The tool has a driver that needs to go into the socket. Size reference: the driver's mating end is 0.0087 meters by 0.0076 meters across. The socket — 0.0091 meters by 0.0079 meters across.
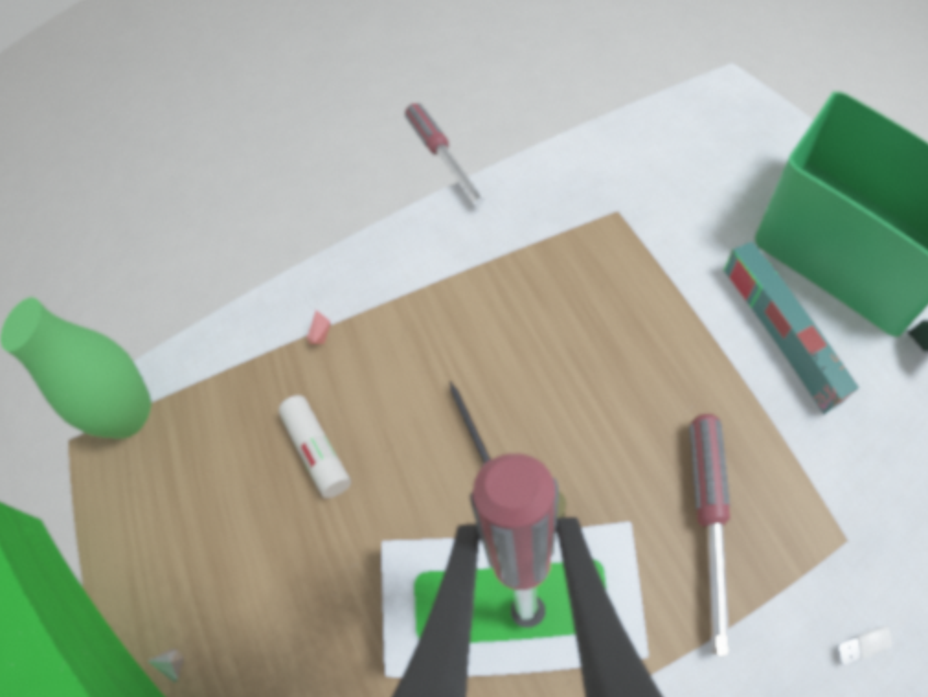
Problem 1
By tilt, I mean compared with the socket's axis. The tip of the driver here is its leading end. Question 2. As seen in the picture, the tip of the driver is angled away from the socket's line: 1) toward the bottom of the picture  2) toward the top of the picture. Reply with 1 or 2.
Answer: 1
